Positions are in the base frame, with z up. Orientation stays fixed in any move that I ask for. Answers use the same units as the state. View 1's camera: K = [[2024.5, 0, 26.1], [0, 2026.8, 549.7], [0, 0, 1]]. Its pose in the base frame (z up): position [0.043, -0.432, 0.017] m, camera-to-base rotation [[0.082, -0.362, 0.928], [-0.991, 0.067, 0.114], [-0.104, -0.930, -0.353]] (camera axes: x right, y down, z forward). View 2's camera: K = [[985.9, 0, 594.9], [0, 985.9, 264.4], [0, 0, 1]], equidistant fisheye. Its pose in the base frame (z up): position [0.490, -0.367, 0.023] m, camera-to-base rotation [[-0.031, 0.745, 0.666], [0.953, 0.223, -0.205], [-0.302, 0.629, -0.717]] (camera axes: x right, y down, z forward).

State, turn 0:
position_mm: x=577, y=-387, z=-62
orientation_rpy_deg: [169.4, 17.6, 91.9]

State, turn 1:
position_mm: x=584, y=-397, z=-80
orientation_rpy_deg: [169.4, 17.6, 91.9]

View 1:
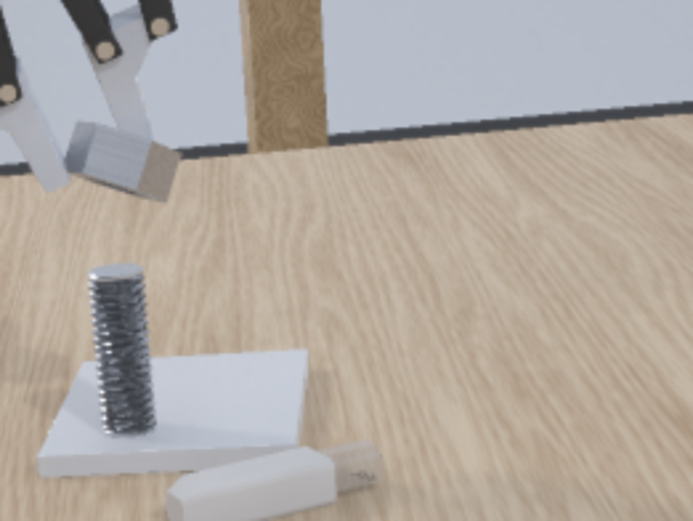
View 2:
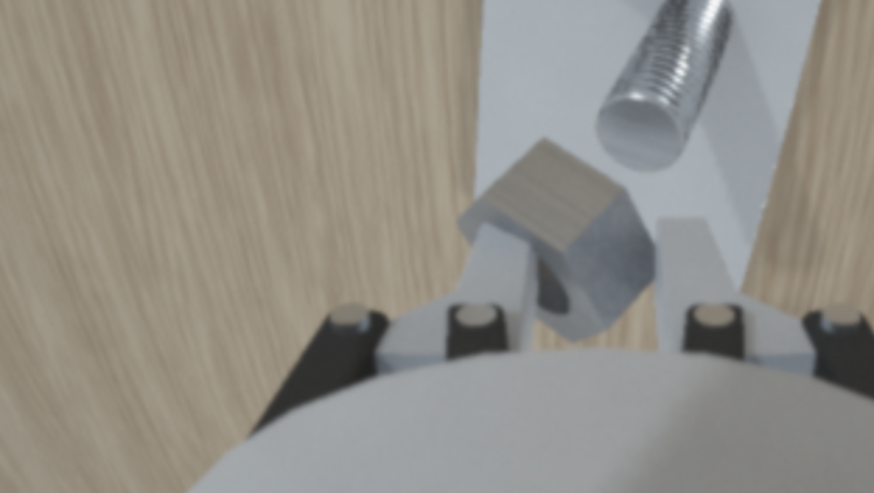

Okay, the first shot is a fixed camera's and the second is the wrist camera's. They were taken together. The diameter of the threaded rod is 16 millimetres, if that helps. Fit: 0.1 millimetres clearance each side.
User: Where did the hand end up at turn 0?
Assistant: x=577, y=-387, z=-62
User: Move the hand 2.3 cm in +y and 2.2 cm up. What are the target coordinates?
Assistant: x=584, y=-374, z=-58
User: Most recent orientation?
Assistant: [169.4, 17.6, 91.9]
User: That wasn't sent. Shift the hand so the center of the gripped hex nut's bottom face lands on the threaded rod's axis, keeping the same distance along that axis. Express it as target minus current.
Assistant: x=0, y=2, z=0
